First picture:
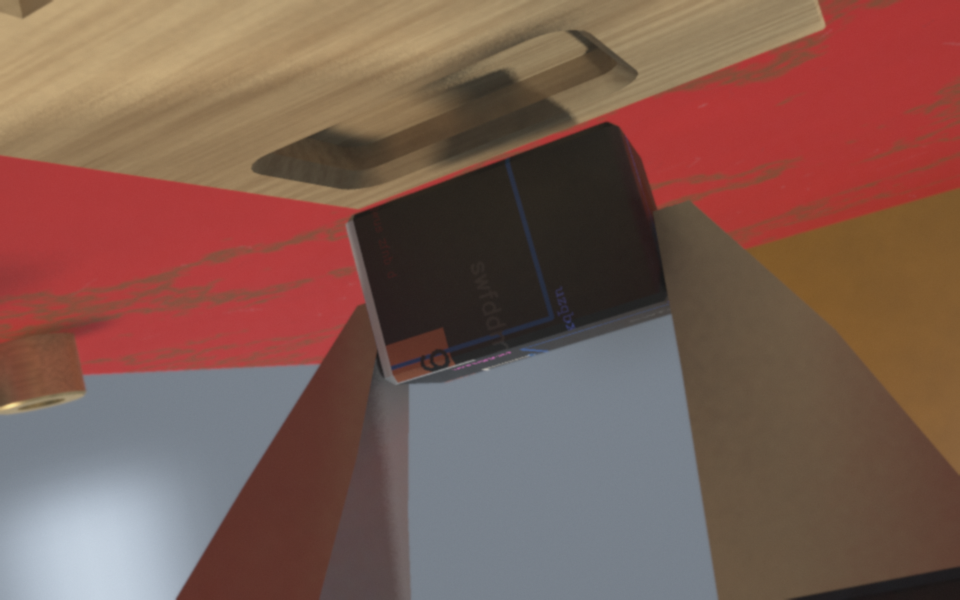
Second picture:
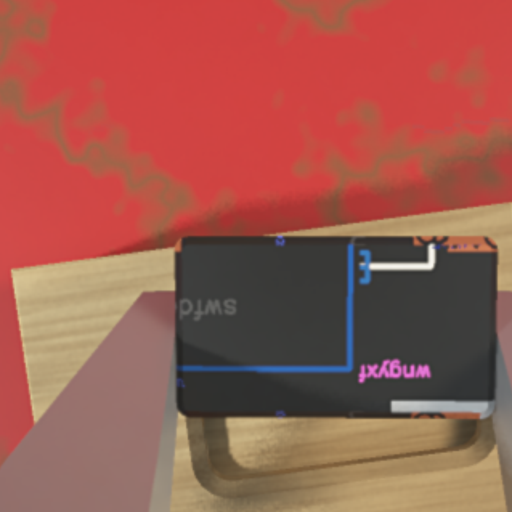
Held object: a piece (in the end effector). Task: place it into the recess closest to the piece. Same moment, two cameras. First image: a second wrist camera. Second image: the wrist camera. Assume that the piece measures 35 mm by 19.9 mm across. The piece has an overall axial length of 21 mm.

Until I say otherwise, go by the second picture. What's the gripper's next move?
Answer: Swing the piece's rear end 2 deg up in the image, pivoting on its leading end. Roll it 8 deg counterclockwise, as seen from its rear end. Move the piece 1.3 mm right and 9.9 mm down in the image. Then guide it straight in.
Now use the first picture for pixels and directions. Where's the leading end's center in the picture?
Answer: (496, 184)
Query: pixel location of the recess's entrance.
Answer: (447, 122)
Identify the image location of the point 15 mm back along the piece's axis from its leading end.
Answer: (528, 298)
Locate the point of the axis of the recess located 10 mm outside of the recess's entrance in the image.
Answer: (469, 204)
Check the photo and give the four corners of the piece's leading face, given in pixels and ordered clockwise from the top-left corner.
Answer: (349, 216), (608, 120), (633, 155), (406, 236)
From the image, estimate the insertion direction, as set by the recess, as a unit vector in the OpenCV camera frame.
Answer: [-0.26, -0.96, 0.11]
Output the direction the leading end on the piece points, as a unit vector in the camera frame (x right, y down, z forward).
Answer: [-0.26, -0.95, 0.16]
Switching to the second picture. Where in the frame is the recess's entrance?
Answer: (337, 384)
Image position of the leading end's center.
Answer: (330, 313)
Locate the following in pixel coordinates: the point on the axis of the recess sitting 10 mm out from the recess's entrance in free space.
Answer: (341, 392)
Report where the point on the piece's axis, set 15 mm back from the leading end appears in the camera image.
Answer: (333, 323)
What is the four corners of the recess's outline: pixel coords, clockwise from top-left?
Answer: (185, 318), (466, 280), (487, 449), (209, 486)
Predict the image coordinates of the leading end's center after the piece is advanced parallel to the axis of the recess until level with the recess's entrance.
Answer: (327, 311)
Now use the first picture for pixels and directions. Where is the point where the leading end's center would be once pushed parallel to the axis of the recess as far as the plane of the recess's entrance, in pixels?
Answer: (482, 135)
